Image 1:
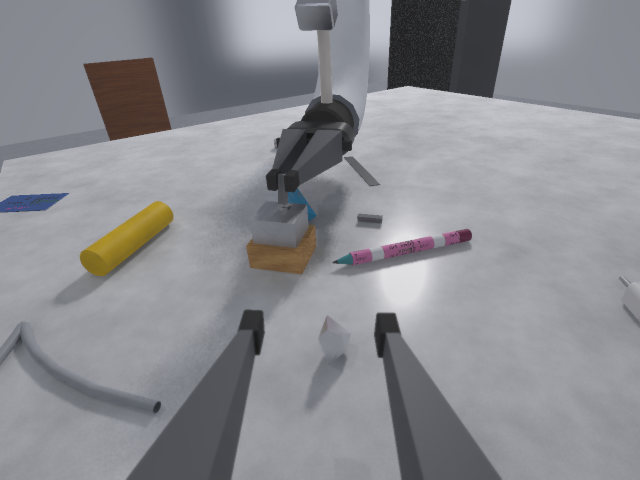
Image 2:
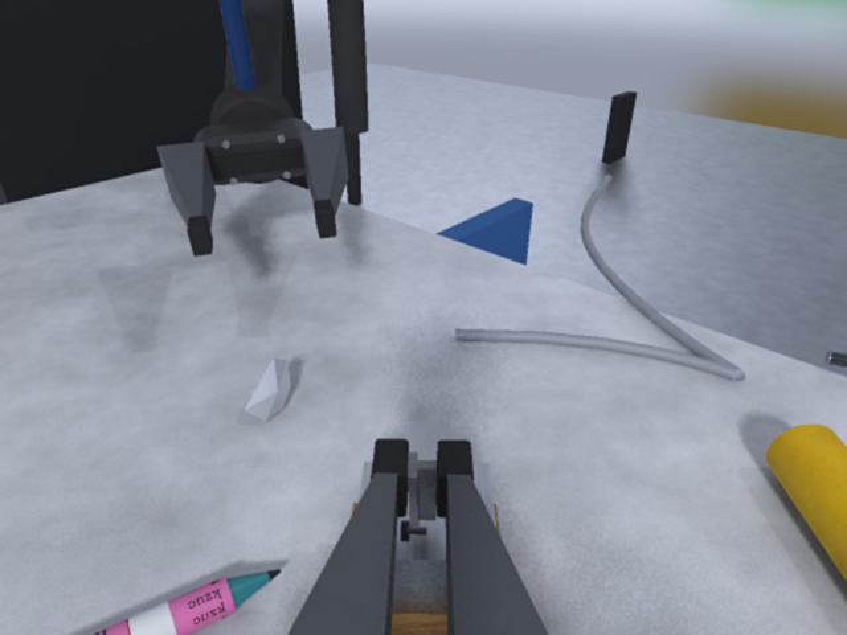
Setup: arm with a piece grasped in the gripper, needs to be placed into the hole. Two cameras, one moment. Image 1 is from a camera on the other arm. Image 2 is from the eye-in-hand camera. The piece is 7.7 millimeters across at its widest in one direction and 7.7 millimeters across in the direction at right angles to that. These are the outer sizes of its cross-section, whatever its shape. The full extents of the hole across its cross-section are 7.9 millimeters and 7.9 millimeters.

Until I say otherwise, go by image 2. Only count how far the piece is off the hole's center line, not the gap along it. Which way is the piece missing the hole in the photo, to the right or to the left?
It's missing it to the right.
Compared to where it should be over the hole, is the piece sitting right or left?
right
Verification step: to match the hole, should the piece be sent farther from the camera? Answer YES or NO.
NO
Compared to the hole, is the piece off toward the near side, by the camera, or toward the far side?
Toward the far side, 1.8 mm.
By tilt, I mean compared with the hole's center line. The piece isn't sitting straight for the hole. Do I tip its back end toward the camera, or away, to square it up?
Away
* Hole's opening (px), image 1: [286, 207]
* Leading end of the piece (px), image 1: [282, 203]
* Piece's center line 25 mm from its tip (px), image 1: [282, 177]
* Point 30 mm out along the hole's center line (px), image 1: [283, 177]
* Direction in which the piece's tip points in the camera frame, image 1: [-0.04, 0.94, 0.33]
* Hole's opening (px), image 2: [413, 530]
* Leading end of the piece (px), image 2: [423, 516]
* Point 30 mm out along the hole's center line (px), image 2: [414, 455]
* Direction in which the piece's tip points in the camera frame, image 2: [0.01, 0.72, 0.70]
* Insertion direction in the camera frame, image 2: [-0.02, 0.86, 0.51]
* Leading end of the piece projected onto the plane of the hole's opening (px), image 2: [423, 526]
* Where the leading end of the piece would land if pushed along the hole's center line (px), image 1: [283, 208]
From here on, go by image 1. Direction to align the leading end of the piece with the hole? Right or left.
Right
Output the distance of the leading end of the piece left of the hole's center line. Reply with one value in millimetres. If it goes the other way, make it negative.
3.2
